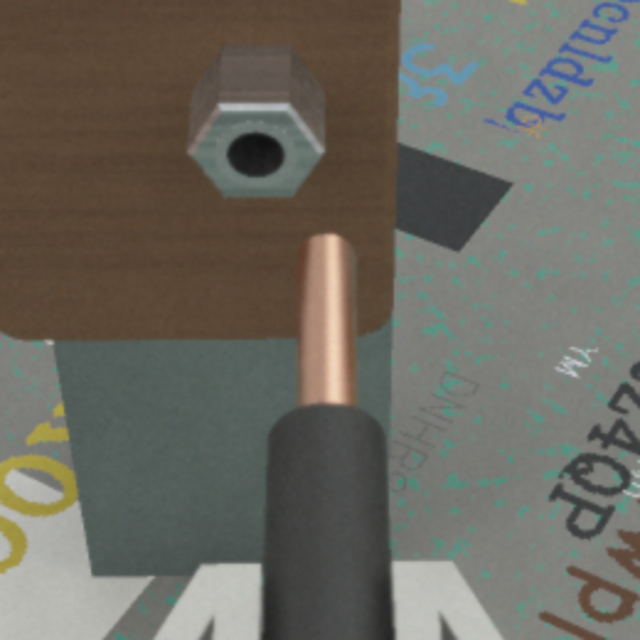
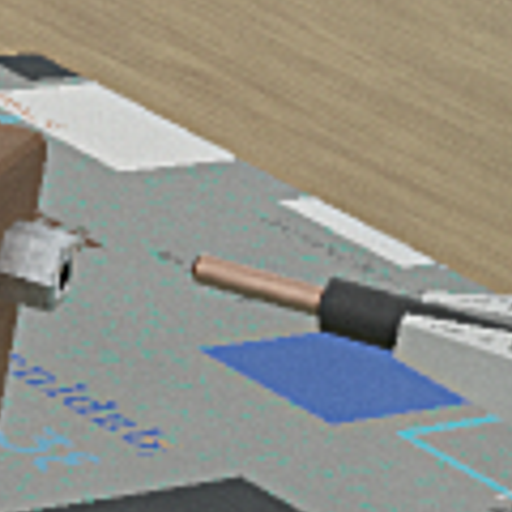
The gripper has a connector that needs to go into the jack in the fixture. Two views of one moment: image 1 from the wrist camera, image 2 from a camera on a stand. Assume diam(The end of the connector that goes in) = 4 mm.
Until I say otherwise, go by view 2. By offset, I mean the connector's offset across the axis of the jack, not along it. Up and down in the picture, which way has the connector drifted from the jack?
Up

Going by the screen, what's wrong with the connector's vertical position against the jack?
It's high

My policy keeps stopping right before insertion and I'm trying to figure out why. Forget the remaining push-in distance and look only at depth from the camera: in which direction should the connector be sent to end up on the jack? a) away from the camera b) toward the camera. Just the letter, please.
b

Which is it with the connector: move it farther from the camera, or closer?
Move it closer to the camera, 3.8 mm.
